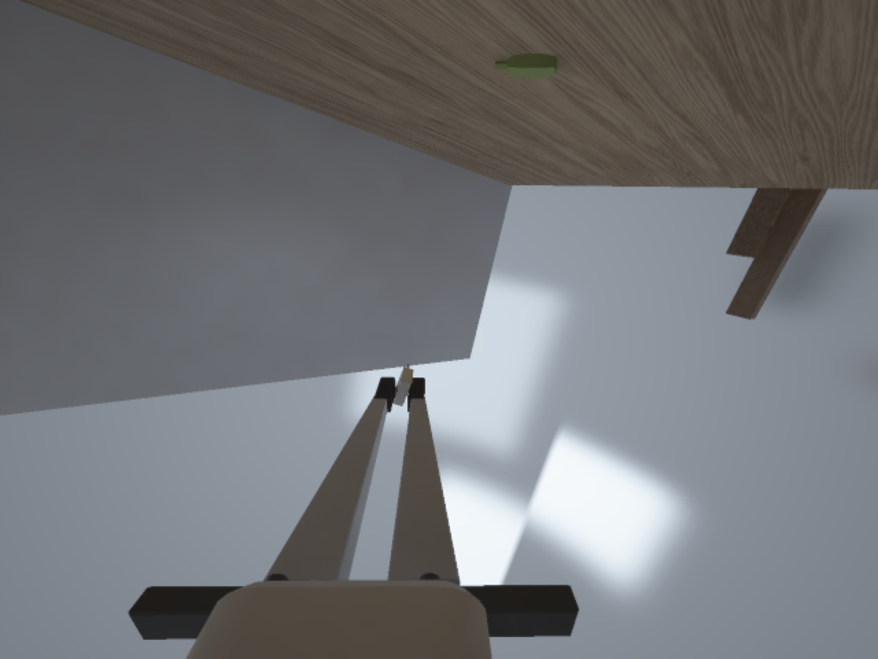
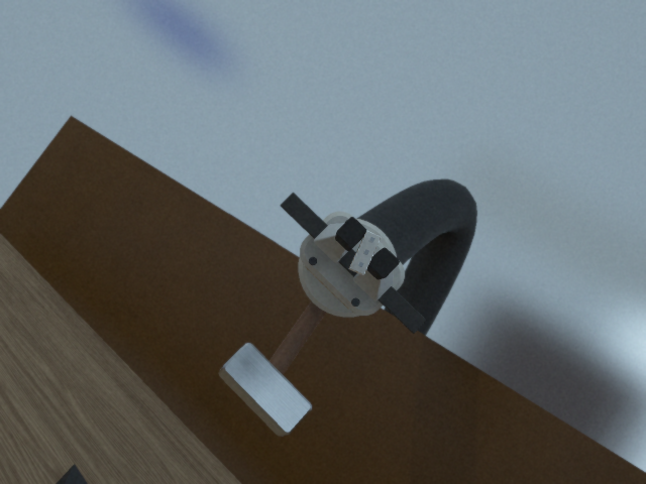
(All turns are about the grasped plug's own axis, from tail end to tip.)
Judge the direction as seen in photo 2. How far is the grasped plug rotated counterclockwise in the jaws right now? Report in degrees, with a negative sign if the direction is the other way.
20
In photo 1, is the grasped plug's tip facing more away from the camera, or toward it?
Away
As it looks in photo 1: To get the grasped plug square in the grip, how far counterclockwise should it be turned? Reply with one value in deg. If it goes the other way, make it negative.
20
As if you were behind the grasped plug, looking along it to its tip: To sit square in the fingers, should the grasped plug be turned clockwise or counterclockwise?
Counterclockwise
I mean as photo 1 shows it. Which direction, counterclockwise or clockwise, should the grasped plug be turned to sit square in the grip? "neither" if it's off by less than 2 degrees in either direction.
Counterclockwise
